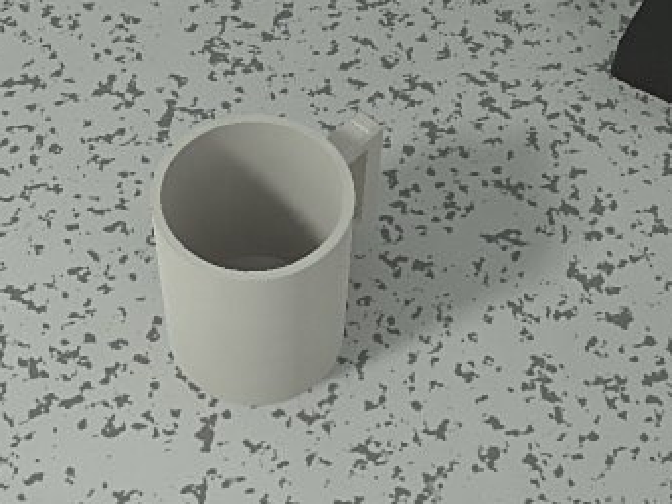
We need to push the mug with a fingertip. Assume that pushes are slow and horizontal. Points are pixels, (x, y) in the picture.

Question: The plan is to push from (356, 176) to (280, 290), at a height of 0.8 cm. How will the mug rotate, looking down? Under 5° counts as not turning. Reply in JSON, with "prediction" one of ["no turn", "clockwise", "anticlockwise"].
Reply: {"prediction": "no turn"}
